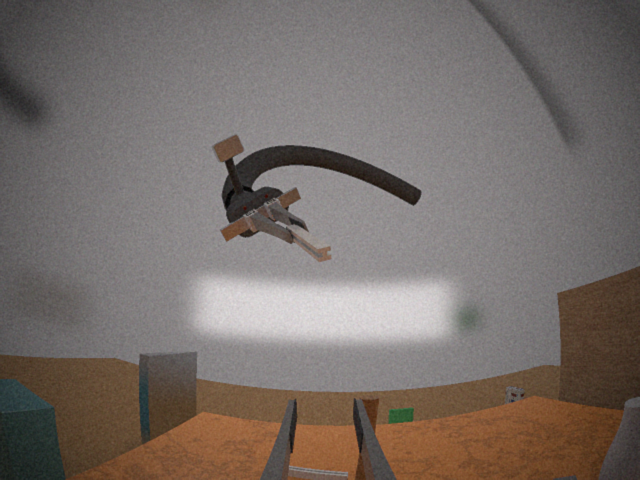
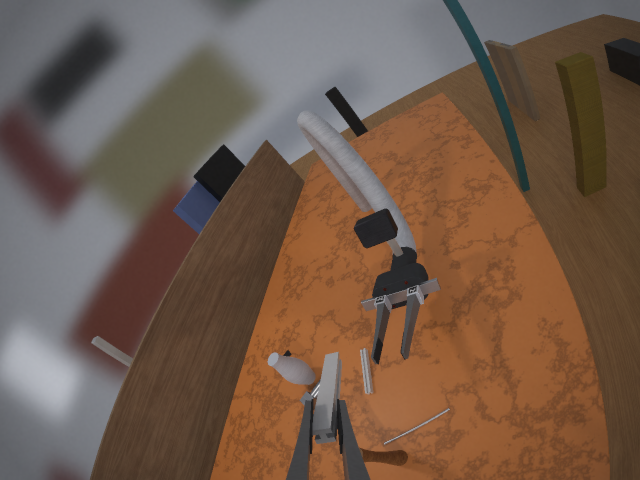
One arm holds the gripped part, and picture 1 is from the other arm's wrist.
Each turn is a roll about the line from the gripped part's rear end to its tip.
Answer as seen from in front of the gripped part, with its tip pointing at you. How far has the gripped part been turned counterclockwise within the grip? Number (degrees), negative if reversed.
-18
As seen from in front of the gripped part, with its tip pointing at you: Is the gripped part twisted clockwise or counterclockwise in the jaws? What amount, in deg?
Clockwise, 18°
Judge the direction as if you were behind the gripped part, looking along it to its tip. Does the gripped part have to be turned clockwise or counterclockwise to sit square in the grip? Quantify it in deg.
Clockwise, 18°
